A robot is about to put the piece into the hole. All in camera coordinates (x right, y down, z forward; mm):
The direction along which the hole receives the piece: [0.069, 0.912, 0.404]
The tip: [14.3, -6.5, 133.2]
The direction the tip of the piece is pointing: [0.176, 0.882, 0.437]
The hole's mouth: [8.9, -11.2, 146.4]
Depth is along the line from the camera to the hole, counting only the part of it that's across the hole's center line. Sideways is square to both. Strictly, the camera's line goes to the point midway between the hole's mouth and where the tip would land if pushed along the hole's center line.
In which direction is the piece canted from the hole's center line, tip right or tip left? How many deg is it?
Right, 6°
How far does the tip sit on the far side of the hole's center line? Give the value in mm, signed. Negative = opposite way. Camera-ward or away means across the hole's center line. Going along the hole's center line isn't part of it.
-13.6
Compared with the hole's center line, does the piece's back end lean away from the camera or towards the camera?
Towards
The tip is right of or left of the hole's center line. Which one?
Right
